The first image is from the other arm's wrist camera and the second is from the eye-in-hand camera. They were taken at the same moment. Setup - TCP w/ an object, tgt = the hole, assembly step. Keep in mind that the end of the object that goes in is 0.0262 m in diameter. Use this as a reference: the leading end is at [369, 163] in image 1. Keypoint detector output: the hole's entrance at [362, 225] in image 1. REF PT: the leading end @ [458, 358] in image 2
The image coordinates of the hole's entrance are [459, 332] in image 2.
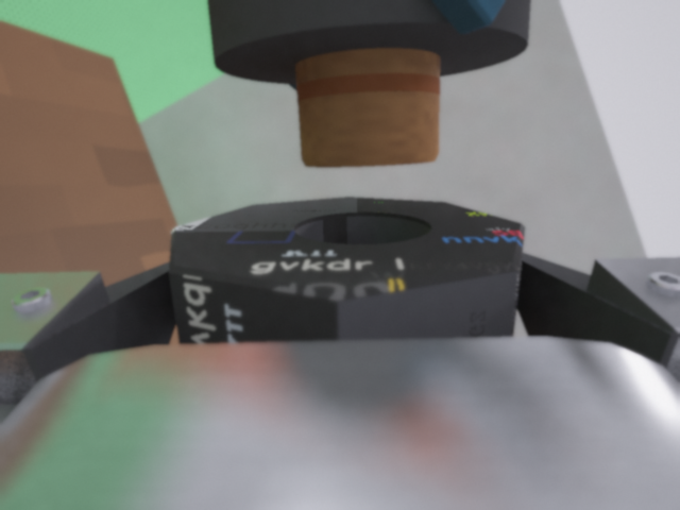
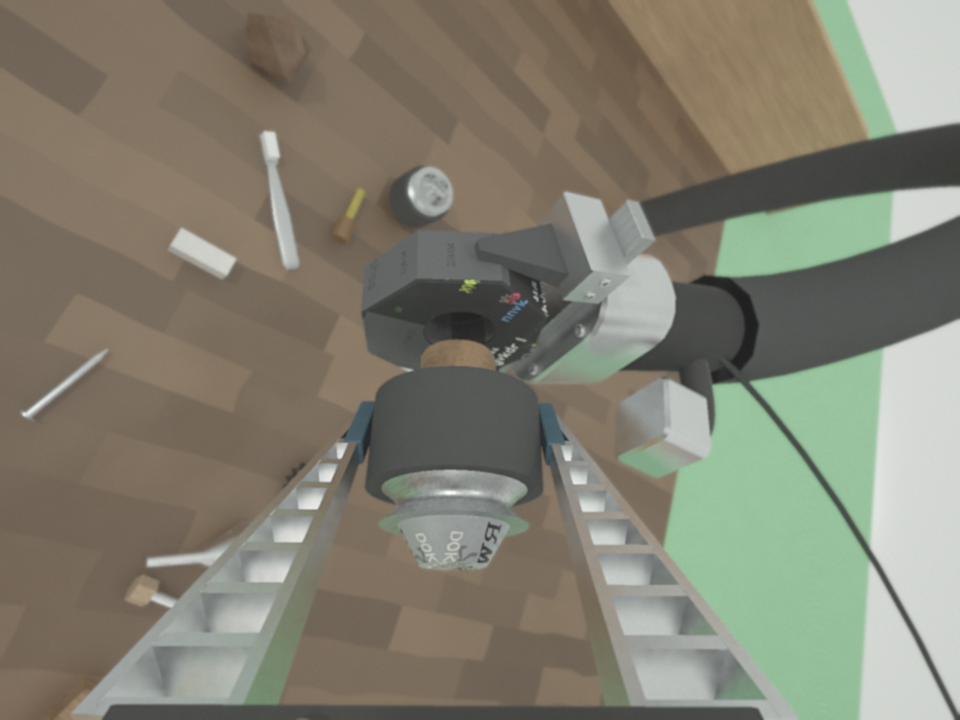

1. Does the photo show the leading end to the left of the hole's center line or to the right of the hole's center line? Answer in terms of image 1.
right
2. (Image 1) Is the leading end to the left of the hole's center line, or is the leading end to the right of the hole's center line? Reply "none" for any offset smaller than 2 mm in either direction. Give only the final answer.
none
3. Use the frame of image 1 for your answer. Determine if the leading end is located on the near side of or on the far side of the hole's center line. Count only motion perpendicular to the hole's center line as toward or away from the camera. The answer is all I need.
far side
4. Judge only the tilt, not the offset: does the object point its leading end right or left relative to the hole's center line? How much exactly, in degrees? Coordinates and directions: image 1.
1.4° right
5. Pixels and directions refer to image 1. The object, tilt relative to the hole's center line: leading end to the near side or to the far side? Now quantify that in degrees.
2.5° to the near side
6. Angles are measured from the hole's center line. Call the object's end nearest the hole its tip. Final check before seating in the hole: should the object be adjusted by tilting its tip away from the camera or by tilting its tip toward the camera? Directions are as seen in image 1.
It should be adjusted by tilting its tip 2.5° away from the camera.
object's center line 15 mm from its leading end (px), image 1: [367, 80]
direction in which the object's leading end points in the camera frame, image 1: [0.04, 0.97, 0.24]
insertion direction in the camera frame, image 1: [0.02, 0.96, 0.28]
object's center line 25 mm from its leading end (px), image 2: [456, 424]
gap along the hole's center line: 12 mm
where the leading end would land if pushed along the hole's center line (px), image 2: [457, 329]
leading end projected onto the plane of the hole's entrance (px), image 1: [369, 223]
